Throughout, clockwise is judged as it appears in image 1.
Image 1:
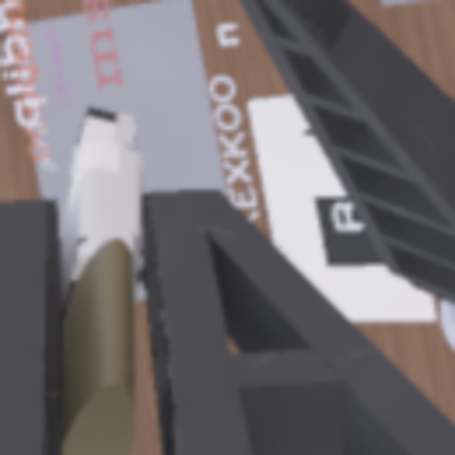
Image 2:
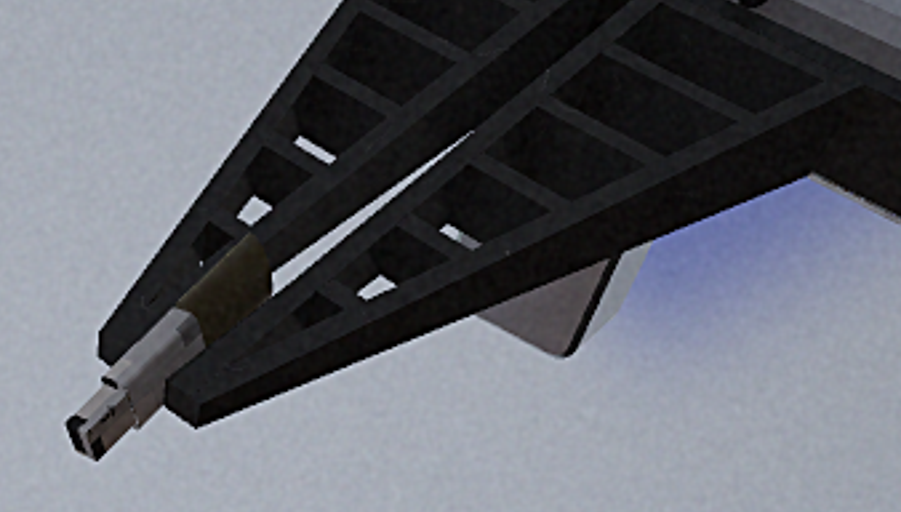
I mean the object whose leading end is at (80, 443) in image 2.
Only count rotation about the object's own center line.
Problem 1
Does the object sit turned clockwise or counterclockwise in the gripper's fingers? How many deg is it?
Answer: Clockwise, 17°
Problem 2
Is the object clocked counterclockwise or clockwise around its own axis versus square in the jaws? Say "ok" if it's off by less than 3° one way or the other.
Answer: Clockwise
